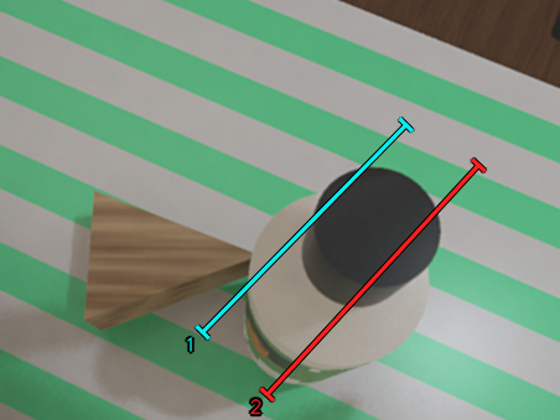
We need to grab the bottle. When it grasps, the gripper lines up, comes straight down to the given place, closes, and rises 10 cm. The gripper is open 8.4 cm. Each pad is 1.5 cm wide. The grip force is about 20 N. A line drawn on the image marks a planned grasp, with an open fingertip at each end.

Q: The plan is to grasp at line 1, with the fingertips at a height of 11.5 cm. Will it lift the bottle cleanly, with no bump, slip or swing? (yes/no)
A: no
